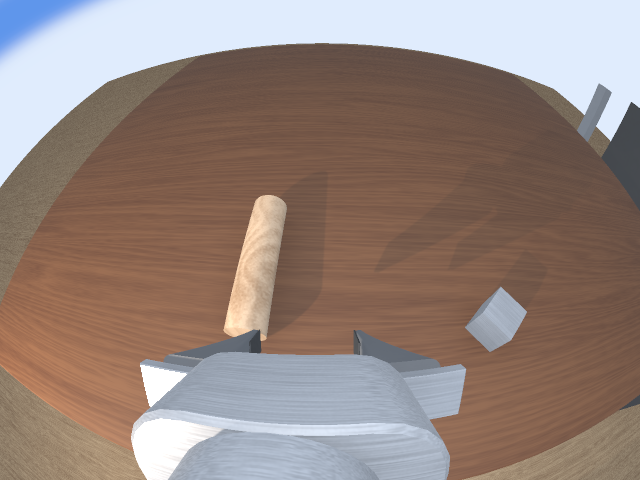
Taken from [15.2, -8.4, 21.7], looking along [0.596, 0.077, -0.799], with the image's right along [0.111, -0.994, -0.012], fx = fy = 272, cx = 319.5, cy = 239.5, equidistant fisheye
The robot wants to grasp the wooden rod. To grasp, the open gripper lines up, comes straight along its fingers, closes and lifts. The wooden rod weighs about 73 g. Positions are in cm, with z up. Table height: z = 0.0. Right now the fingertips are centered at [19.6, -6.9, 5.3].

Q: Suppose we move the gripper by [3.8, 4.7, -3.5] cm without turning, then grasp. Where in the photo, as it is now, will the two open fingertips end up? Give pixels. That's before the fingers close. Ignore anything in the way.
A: [225, 299] and [292, 301]

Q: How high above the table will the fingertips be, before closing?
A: 1.8 cm

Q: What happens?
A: It's held firmly, and lifts cleanly.
